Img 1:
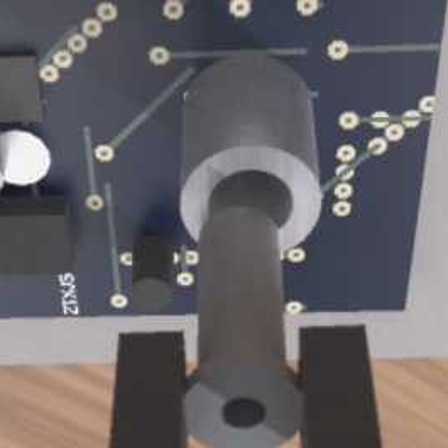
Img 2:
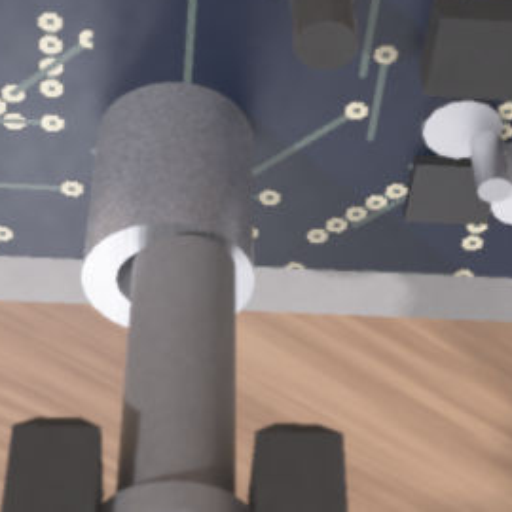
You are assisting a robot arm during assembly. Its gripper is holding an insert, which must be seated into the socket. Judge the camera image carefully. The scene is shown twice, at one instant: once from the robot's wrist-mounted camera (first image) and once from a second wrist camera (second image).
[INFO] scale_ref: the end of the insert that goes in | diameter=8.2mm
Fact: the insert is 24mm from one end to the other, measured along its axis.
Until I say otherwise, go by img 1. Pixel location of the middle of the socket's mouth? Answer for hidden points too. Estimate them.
[250, 205]
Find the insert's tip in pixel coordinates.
[238, 239]
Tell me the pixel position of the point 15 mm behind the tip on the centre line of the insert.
[241, 342]
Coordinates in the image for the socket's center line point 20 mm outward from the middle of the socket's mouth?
[255, 344]
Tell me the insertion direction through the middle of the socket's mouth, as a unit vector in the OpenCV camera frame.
[0.03, -0.75, 0.66]
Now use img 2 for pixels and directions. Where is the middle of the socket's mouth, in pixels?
[168, 280]
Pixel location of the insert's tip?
[184, 269]
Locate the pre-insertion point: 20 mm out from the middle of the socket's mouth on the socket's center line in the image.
[157, 505]
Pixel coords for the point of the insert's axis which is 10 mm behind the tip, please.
[180, 375]
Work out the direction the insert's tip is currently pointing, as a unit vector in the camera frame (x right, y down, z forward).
[-0.01, -0.63, 0.78]
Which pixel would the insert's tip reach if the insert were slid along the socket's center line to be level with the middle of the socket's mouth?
[184, 255]
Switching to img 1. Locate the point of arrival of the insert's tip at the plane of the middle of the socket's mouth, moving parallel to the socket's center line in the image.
[238, 231]
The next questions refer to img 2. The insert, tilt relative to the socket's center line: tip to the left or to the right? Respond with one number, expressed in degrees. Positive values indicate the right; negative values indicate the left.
0
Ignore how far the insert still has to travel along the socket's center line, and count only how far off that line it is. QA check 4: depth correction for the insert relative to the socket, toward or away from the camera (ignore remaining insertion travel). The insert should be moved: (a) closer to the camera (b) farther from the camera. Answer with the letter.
b
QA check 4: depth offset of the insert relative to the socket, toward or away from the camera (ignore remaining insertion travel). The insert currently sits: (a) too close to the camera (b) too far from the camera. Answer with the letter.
a
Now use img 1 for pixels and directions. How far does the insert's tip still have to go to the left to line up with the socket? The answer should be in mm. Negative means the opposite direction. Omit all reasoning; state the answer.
-1.3
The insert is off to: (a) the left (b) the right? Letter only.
a
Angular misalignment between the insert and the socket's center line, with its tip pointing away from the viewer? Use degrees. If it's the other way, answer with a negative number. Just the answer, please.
0
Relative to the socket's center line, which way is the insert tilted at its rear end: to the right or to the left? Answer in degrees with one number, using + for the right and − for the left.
0
